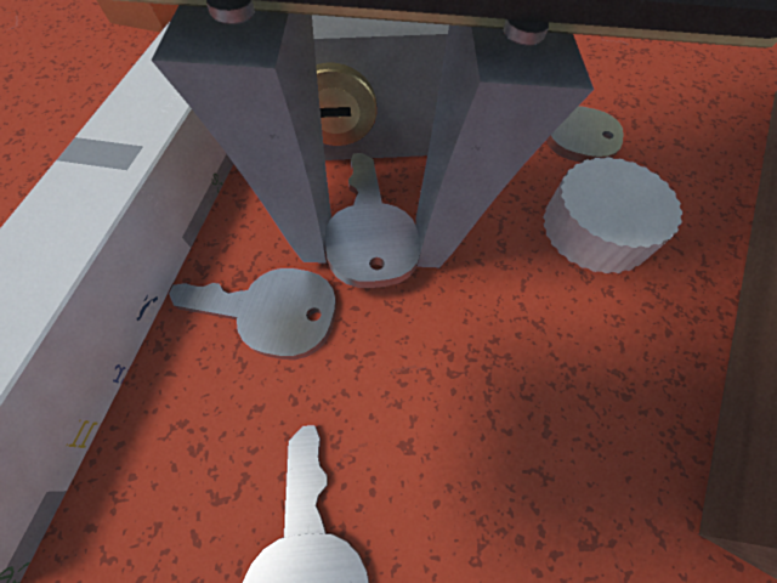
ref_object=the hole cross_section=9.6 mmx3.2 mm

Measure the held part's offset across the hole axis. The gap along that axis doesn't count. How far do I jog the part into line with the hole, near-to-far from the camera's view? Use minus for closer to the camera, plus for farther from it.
-11.0 mm
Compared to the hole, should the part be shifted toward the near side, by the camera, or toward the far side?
Toward the near side, 11.0 mm.
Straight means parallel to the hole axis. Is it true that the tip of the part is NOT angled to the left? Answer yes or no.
no
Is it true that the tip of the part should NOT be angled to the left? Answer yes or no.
yes
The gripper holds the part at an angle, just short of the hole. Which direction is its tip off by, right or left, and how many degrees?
Left, 6 degrees
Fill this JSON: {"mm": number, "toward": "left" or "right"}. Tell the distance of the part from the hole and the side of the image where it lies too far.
{"mm": 6.8, "toward": "right"}
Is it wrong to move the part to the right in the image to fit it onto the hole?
Yes
